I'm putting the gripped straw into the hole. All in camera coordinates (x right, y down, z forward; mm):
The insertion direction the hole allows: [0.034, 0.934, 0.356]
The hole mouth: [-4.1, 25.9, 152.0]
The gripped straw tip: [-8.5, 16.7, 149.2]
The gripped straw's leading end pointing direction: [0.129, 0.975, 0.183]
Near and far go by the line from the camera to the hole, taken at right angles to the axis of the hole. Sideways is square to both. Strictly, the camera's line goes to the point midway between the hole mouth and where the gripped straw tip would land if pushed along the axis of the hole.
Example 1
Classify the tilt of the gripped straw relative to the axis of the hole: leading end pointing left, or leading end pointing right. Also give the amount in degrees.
right, 4.8 degrees
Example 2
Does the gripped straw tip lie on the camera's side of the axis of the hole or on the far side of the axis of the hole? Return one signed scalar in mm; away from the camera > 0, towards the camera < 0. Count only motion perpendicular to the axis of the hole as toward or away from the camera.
0.9
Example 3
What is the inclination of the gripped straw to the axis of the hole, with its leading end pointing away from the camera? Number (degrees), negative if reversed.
-10.5
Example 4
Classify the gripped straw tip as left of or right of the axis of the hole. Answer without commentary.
left
